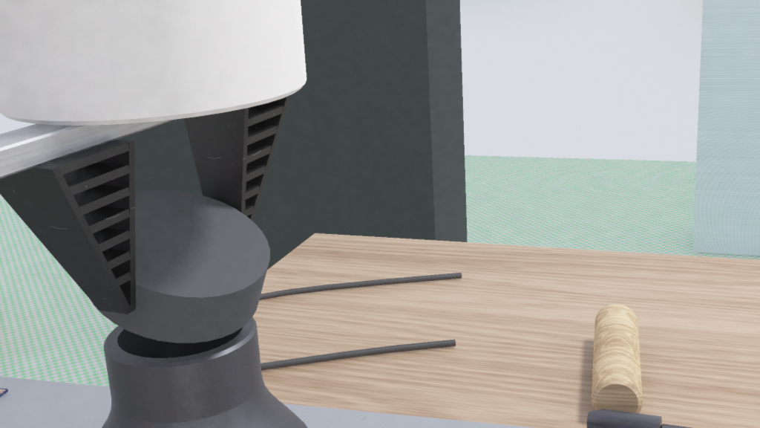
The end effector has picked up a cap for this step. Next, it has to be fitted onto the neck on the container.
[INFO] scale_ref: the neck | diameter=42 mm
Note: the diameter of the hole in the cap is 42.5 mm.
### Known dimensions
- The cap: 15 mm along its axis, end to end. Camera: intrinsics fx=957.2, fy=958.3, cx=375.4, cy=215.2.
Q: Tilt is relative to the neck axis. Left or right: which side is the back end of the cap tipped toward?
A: Right

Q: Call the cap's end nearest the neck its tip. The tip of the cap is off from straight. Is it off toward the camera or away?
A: away

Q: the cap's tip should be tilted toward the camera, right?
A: yes

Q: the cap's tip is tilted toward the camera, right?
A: no

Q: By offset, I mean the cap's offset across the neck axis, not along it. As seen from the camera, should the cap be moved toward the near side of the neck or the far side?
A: far

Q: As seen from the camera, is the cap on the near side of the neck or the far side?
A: near
